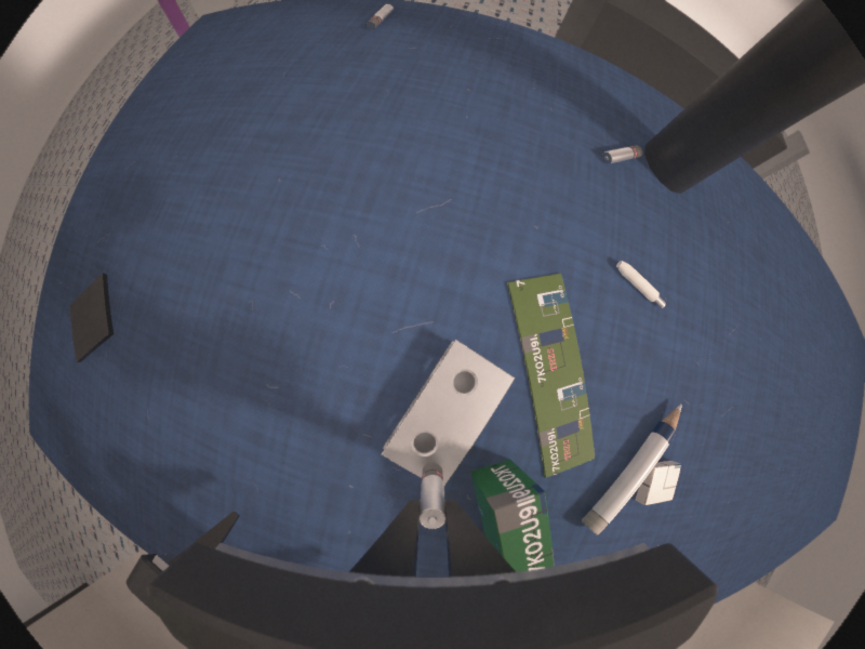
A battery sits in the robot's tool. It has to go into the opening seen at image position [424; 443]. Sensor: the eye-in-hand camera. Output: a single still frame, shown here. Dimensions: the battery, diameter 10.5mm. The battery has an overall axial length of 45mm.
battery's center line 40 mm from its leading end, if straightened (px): (440, 504)
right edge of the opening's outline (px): (435, 441)
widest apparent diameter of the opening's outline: 23 px
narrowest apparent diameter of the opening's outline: 21 px
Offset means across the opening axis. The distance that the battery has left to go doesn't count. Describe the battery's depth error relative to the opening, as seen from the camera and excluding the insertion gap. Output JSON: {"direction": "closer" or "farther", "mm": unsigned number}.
{"direction": "farther", "mm": 15}
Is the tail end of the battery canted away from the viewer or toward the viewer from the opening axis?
away
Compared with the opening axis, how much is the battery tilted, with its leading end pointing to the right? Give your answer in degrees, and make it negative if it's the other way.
5.7
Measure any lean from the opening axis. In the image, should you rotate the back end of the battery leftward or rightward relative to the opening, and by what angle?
Rightward, 5.7°
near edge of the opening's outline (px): (422, 433)
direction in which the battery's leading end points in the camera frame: [0.00, 0.00, 1.00]
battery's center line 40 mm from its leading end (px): (432, 513)
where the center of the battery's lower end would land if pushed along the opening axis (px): (432, 470)
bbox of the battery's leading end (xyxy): [422, 462, 442, 479]
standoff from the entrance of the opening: 2 mm
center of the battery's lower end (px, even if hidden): (432, 471)
